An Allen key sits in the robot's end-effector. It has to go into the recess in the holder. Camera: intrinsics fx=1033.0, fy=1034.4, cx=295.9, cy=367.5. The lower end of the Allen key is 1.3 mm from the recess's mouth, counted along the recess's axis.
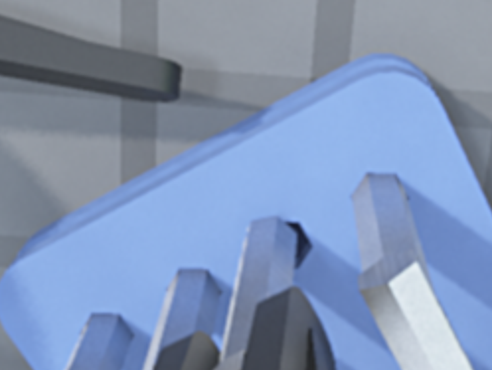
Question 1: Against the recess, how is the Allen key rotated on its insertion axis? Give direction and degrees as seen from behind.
Anticlockwise 15°
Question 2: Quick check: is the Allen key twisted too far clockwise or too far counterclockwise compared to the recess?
counterclockwise
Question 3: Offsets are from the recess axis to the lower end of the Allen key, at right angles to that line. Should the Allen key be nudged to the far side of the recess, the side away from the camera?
Yes
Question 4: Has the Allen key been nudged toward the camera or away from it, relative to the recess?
Toward it
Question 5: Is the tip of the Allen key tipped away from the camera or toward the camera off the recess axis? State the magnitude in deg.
toward, 2 degrees
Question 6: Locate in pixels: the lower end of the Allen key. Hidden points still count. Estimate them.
[270, 238]
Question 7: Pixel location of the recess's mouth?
[284, 245]
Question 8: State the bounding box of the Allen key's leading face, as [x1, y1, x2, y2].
[247, 217, 292, 258]
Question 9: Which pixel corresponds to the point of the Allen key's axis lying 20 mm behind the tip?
[262, 290]
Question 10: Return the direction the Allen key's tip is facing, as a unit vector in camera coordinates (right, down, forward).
[0.03, -0.48, 0.88]
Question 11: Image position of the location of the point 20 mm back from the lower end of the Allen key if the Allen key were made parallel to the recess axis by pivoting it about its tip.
[266, 286]
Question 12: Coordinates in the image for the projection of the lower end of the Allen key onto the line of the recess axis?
[284, 248]
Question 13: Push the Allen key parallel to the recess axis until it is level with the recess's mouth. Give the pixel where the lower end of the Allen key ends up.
[270, 235]
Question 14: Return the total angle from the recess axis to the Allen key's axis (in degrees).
3 degrees
